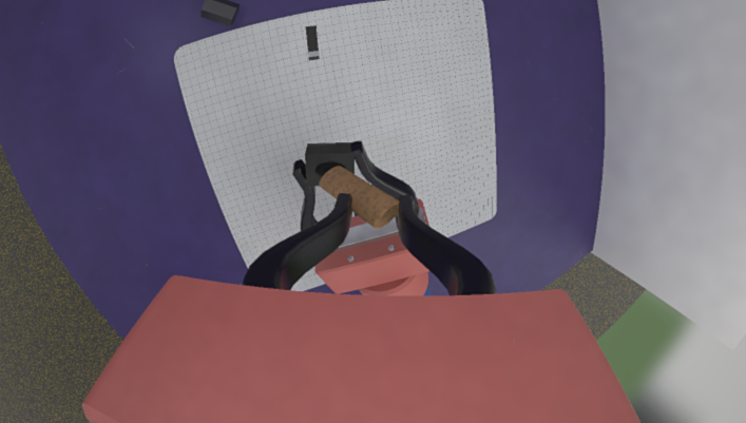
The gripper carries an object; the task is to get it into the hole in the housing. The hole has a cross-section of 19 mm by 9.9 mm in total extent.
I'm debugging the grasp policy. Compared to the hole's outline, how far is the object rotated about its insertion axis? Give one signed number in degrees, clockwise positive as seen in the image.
-27.7°
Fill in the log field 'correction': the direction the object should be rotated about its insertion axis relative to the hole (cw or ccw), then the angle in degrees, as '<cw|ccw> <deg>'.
cw 27.7
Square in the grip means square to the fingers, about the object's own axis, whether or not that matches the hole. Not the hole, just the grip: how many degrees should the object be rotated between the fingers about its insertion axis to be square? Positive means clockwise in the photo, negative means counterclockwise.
26.8°
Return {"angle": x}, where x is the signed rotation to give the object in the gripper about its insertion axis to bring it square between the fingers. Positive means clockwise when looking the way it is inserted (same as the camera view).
{"angle": 26.8}
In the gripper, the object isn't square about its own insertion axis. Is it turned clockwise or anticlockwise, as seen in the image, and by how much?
anticlockwise, 26.8°
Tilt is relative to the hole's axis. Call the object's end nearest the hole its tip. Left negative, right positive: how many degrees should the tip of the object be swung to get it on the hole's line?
29.4°
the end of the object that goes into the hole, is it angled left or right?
left
